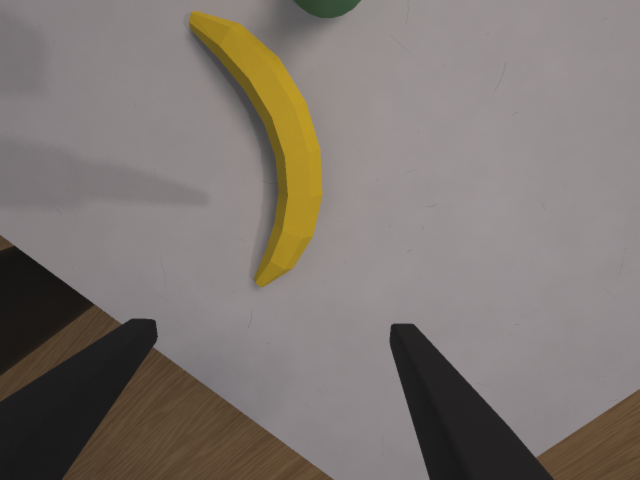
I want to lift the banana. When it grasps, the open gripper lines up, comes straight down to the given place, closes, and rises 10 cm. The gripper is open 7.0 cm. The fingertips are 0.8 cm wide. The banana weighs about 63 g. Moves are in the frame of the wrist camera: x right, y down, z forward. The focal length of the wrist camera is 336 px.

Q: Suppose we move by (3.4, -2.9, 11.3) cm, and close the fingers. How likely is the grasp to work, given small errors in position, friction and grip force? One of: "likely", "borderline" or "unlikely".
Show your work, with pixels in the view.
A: Open fingertips: (296, 236) and (406, 238)
Their height above the table: 1.3 cm
Way in: a finger hits the banana at (294, 235).
Answer: unlikely

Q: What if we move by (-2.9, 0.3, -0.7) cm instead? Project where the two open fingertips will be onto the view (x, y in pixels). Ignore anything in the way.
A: (40, 347) and (292, 351)

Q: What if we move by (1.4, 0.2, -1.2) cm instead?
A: (188, 347) and (454, 352)

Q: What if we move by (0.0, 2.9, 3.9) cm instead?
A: (202, 374) and (370, 377)

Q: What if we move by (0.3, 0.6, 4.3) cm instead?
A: (214, 315) and (377, 318)
